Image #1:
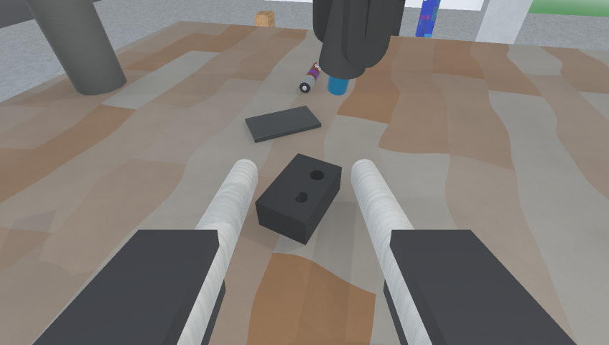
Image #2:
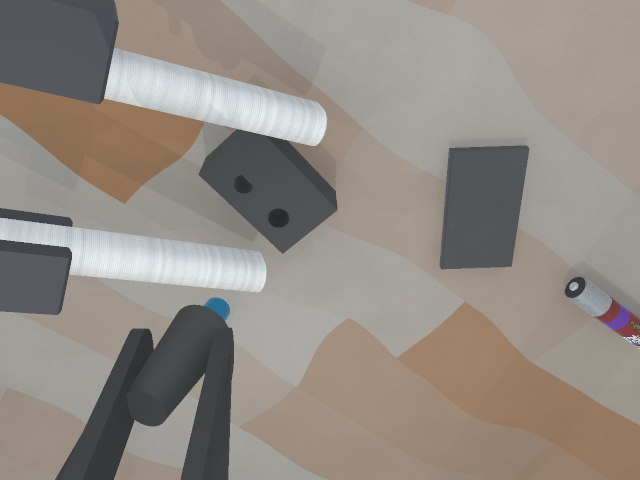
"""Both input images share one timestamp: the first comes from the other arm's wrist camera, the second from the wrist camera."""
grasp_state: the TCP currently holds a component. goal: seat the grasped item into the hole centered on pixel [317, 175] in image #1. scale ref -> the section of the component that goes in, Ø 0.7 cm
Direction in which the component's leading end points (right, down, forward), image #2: [0.25, -0.45, 0.86]
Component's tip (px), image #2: (218, 307)
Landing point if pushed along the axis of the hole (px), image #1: (330, 193)
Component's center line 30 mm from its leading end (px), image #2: (164, 382)
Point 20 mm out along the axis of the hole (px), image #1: (317, 142)
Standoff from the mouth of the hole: 52.0 mm
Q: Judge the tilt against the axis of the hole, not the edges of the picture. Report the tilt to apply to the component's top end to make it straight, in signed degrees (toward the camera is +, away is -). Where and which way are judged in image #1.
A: -15°
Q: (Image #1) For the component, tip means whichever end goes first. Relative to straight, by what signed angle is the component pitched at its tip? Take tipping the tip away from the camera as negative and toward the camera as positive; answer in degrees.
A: -15°
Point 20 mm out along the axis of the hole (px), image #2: (275, 246)
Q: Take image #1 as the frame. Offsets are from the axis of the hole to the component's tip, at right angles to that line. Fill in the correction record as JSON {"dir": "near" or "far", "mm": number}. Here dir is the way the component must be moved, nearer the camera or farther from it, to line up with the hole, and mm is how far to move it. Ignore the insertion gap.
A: {"dir": "far", "mm": 12.1}
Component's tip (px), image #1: (336, 88)
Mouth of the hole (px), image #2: (278, 218)
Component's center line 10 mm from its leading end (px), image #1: (342, 64)
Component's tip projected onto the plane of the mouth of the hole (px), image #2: (238, 220)
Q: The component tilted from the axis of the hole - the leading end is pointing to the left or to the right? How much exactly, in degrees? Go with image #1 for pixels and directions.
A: Left, 6°
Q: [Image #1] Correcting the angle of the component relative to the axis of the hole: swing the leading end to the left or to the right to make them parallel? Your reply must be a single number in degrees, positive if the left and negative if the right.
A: -6
